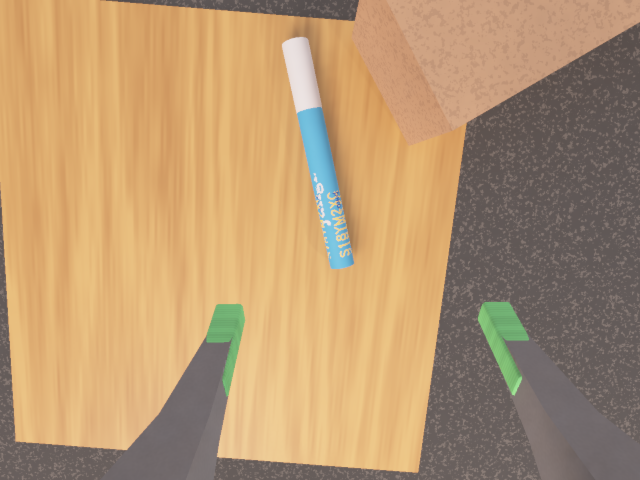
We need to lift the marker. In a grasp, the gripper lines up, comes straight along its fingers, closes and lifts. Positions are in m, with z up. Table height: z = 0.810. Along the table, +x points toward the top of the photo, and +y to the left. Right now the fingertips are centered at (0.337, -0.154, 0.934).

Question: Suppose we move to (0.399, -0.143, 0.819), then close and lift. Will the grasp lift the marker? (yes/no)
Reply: yes
